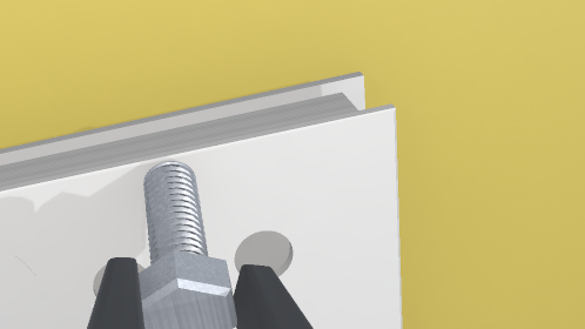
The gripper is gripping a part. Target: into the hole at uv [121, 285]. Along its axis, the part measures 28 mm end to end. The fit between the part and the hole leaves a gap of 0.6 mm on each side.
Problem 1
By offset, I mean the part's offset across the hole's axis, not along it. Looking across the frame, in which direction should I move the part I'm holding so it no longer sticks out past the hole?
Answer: To the left.
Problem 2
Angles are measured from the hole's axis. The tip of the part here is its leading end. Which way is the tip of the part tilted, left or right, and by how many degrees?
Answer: Right, 6 degrees
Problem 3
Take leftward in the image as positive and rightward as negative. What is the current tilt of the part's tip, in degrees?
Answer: -6°
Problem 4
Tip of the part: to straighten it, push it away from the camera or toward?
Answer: Away
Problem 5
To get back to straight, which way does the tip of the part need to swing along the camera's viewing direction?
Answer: Away from the camera
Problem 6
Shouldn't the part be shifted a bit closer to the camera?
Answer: No
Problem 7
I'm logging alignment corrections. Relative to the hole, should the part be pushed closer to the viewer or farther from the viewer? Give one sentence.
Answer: It should be pushed farther from the viewer.
